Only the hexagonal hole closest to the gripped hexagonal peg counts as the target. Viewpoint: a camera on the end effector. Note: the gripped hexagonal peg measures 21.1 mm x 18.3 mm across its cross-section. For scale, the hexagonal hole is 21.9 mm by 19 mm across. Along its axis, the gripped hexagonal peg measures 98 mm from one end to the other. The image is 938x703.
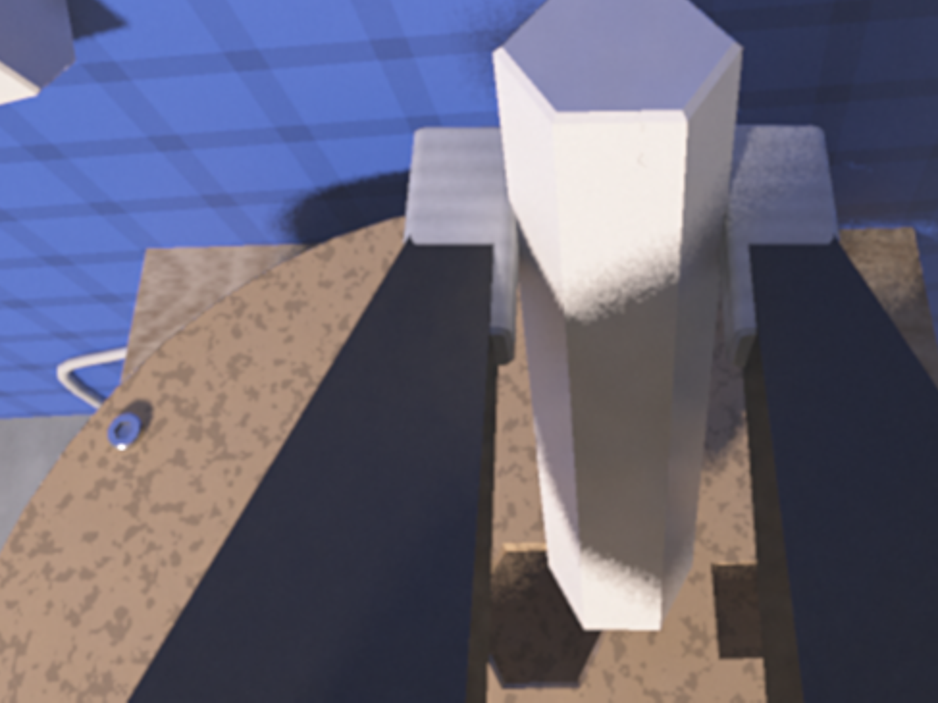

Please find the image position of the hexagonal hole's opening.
(540, 613)
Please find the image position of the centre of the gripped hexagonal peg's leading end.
(620, 567)
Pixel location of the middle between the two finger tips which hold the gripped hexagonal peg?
(616, 147)
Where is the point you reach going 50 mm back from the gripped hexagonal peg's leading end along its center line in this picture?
(619, 373)
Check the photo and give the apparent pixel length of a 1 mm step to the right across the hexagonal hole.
6.5
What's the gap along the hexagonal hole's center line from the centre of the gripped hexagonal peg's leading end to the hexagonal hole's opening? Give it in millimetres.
Unclear from nearly end-on: probably 0 to 13 mm. A side view would settle it.
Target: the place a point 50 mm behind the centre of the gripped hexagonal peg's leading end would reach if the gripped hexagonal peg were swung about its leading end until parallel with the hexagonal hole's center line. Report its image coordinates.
(631, 501)
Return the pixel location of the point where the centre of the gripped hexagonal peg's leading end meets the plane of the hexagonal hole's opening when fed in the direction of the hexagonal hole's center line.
(619, 577)
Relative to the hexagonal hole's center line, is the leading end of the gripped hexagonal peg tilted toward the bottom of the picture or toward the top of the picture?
Down
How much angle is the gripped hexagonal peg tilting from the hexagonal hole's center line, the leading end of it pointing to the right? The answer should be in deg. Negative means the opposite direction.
1
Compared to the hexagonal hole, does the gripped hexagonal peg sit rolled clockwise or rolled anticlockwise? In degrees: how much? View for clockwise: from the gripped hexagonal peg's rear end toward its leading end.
Clockwise, 2°
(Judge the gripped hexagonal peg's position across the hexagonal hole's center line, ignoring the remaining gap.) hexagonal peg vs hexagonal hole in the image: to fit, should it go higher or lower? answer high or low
low
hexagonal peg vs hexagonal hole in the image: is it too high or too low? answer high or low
high
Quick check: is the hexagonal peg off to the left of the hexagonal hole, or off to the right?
It's off to the right.
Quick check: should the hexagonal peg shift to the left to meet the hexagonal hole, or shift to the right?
It should shift to the left.
